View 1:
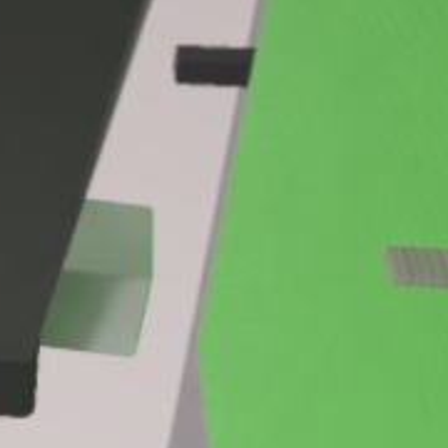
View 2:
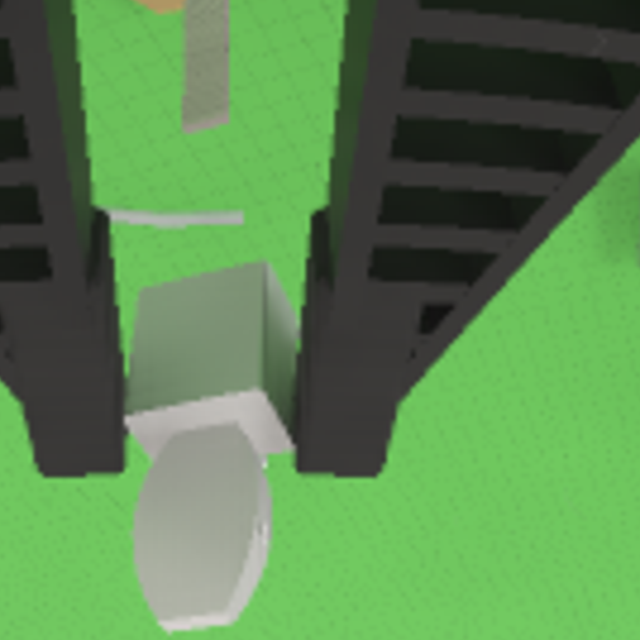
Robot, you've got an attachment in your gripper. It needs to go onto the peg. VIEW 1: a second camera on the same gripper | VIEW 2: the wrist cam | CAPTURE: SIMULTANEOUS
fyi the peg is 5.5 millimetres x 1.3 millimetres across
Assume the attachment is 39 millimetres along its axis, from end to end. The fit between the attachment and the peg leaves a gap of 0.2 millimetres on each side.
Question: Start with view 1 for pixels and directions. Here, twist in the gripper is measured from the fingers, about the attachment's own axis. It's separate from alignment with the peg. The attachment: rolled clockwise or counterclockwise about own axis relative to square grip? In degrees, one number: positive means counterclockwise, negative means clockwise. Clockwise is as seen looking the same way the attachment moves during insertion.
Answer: +22
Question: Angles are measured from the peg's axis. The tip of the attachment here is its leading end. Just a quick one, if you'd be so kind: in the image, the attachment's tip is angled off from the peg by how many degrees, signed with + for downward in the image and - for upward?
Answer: +4°
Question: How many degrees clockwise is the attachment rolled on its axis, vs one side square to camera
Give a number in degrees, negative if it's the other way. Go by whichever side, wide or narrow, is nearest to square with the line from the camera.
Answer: +33
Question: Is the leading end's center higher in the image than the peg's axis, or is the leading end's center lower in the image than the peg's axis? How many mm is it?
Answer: Lower, 3.0 mm
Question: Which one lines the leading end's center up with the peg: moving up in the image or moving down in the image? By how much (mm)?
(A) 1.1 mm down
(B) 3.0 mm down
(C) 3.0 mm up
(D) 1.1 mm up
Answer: C
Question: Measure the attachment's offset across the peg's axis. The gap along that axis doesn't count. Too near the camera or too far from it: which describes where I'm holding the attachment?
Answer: Too far from it.
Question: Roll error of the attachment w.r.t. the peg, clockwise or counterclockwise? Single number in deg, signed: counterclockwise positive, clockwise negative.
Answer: +1
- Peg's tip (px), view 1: (388, 265)
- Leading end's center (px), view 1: (143, 282)
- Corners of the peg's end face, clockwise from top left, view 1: (386, 245), (395, 275), (391, 286), (382, 255)
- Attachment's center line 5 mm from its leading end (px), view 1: (99, 276)
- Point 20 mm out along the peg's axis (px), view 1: (203, 256)
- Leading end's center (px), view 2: (218, 303)
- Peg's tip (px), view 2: (206, 124)
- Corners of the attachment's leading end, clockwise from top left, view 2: (136, 287), (267, 256), (299, 320), (174, 346)
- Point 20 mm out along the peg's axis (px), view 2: (205, 242)
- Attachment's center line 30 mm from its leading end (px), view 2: (201, 538)
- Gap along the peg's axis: 26.0 mm
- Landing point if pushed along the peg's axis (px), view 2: (217, 144)
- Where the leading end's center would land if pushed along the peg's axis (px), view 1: (378, 294)
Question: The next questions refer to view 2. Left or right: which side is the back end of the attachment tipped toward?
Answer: Left
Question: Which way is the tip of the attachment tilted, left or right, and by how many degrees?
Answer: Right, 3 degrees
